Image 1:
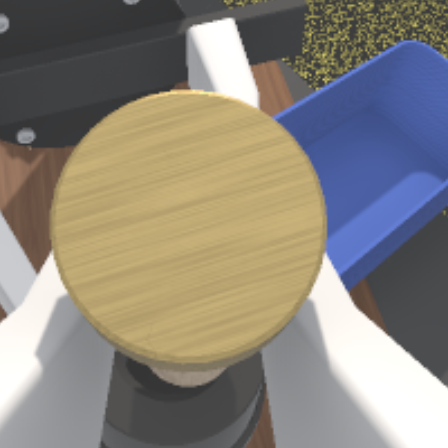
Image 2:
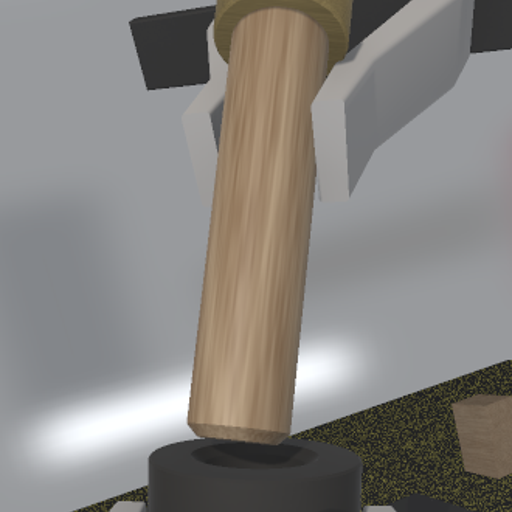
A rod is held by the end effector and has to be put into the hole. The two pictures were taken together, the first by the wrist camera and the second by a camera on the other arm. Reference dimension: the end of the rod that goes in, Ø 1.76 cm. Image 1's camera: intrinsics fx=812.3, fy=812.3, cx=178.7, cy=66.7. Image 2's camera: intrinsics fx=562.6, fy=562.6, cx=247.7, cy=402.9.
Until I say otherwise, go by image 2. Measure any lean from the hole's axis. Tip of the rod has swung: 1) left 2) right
1

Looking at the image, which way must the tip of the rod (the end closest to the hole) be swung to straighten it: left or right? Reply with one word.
right

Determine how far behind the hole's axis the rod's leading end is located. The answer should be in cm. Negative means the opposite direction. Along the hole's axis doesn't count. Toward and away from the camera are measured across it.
0.1

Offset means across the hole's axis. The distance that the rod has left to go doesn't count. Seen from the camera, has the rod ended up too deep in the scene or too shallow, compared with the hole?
Too deep

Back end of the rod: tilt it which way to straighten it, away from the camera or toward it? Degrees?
Toward the camera, 12°

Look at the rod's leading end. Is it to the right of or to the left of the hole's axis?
Left

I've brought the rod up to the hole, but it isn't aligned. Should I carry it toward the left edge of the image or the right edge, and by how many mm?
The right edge, 3 mm
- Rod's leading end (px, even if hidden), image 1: (188, 334)
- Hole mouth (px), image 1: (170, 339)
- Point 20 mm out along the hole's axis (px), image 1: (171, 295)
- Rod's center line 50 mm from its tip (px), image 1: (188, 281)
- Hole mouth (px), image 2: (254, 454)
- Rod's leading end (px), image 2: (237, 441)
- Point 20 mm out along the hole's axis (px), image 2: (256, 334)
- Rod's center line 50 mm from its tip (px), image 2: (267, 159)
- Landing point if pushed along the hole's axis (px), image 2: (237, 453)
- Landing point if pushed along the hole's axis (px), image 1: (187, 338)
